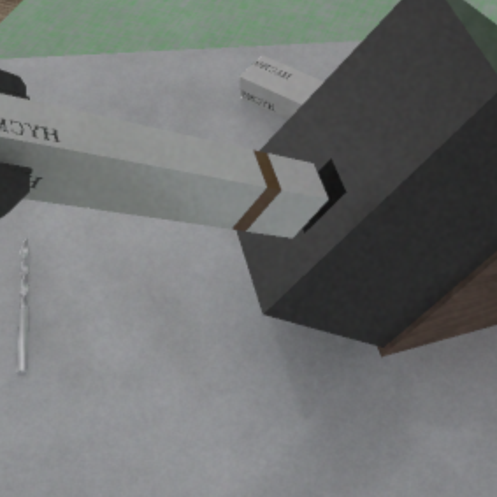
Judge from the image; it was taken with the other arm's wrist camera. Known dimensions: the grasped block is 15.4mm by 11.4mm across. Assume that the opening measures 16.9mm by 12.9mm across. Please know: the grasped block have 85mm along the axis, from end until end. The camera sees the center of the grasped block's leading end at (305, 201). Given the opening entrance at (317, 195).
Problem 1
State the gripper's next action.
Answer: Swing the grasped block's back end 9° toward the top of the picture, pivoting on its leading end. Roll it 4° anticlockwise, as seen from its back end. Shift the grasped block 2 mm toward the top of the picture and 11 mm further from the camera. Then guide it straight in.
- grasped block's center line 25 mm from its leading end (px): (221, 185)
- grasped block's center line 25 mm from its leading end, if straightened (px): (227, 169)
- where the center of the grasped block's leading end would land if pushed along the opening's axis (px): (339, 215)
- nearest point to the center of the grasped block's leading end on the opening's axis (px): (284, 181)
